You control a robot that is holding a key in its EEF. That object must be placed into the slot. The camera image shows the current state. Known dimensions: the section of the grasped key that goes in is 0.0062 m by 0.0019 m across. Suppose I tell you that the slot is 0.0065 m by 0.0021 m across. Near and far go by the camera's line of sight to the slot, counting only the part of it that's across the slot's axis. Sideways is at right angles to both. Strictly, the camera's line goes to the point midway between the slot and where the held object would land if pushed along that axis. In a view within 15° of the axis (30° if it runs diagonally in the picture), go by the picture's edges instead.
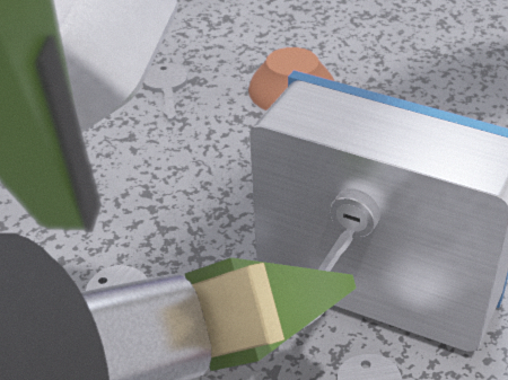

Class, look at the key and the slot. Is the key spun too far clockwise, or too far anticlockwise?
anticlockwise
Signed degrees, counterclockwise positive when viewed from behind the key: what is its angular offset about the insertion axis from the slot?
+39
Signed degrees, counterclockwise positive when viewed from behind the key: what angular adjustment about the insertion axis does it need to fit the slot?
-39
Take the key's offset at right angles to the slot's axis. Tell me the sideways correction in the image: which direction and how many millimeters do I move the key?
Left, 2 mm
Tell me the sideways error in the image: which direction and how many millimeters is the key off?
Right, 2 mm
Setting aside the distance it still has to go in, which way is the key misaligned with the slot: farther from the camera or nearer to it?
Farther
